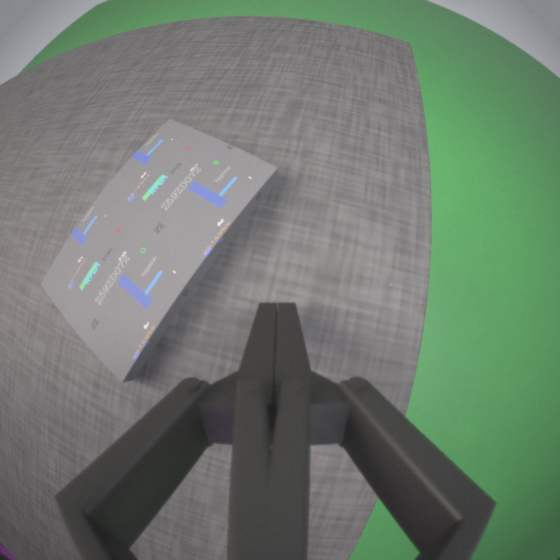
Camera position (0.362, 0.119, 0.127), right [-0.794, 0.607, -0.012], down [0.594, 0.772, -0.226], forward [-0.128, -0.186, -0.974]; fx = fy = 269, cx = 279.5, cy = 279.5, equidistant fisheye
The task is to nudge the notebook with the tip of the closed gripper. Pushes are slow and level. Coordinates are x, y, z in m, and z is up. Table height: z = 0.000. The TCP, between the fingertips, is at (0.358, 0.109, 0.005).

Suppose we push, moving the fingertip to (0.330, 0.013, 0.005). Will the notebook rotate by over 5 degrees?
Yes.
